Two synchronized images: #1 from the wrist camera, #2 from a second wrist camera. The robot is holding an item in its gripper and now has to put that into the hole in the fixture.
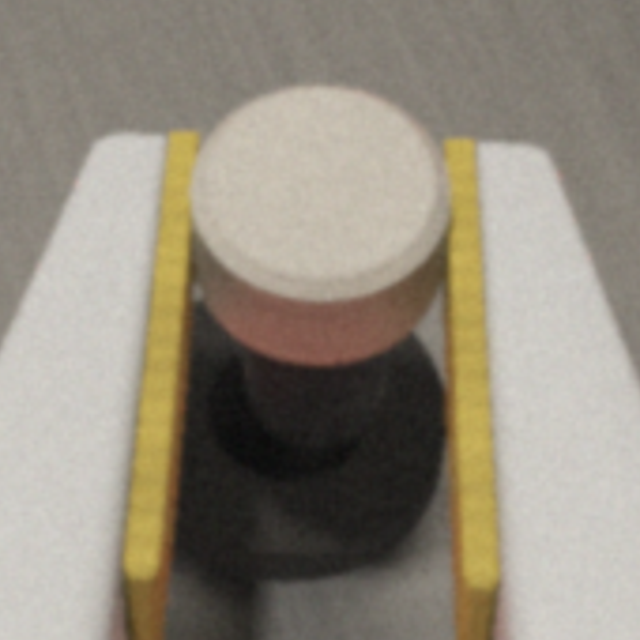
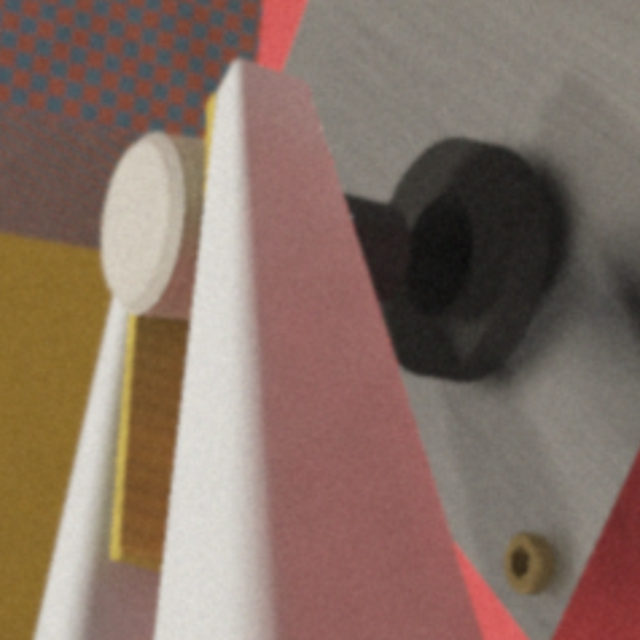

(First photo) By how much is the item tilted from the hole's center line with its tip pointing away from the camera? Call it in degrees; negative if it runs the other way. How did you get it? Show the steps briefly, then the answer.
If it were straight, the item would be seen about 32° from end-on
It's seen about 29° from end-on
Its tail end leans 32 - 29 = 3° towards the camera, so its tip points away from the camera
Answer: 3
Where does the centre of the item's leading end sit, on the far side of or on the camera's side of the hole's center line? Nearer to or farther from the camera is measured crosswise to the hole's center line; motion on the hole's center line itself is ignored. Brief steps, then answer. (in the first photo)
The first photo: tip at [315, 387], hole at [287, 409]
The second photo: tip at [382, 253], hole at [437, 255]
Let g be the gap along the axis, d the offset away from the first photo's camera, and s the offset to the right in the first photo
s ≈ 1.8 mm
In the first photo it looks 1.6 mm out along the axis: 0.53 g + 0.85 d - 0.01 s = 1.6
In the second photo it looks 4.9 mm out along the axis: 0.84 g + 0.4 d - 0.37 s = 4.9
Solving: g = 8.1 mm, d = -3.2 mm
Answer: Camera's side
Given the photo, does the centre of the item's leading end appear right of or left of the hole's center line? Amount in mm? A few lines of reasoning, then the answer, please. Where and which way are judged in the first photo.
Tip at [315, 387], hole at [287, 409]
Gap along the axis ≈ 8.1 mm
Pushed straight in, it lands at [311, 449]
Its miss has a component of 25.8 px right
Scale that way ≈ 14.02 px/mm
Offset = 25.8 / 14.02 = 1.8 mm
Answer: 1.8 mm right
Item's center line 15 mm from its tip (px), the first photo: [318, 269]
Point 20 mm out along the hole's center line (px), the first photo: [297, 246]
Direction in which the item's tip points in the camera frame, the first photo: [-0.01, 0.59, 0.81]
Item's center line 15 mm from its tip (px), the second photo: [236, 234]
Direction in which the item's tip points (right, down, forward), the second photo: [0.90, 0.14, 0.42]
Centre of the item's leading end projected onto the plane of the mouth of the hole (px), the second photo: [456, 267]
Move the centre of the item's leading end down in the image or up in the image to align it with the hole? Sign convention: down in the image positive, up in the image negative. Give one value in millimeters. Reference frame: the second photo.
-0.8
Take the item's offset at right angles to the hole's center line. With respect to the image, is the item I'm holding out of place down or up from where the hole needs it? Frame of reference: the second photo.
down
